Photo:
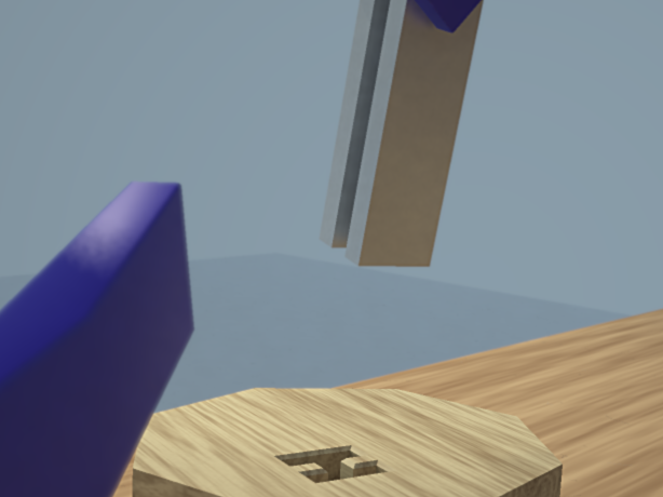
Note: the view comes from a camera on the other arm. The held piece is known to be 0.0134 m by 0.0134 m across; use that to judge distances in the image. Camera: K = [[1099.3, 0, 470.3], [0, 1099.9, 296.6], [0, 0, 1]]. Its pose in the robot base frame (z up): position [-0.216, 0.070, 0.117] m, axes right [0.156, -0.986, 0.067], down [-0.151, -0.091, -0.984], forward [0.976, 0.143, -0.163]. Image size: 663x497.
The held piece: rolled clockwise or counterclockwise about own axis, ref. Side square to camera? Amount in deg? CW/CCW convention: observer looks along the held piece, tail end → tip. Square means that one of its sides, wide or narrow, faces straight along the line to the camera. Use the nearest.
Counterclockwise, 32.7°
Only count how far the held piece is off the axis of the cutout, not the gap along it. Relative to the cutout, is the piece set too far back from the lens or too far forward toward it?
Too far back from the lens, 2.3 mm.
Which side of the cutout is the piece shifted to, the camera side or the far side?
The far side, 2.3 mm.
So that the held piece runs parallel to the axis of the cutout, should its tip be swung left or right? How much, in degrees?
Right, 7.1°
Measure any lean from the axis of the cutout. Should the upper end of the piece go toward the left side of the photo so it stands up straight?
Yes
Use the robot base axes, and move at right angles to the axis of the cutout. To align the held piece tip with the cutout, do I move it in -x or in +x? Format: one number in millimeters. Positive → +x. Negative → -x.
-3.4
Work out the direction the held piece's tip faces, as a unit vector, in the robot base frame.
[0.11, 0.16, -0.98]
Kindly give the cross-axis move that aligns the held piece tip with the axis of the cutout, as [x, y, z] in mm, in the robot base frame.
[-3.4, 3.9, 0.0]
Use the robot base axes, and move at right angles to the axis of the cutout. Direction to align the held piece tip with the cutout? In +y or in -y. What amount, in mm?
+y, 3.9 mm
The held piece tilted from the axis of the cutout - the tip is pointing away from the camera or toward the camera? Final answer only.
Away
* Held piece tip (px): (374, 252)
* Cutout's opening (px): (334, 463)
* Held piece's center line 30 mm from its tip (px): (408, 69)
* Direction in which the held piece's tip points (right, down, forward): [-0.20, 0.94, 0.29]
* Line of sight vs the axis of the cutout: 71.7°
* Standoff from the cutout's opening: 35.0 mm
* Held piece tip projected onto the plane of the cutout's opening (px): (363, 459)
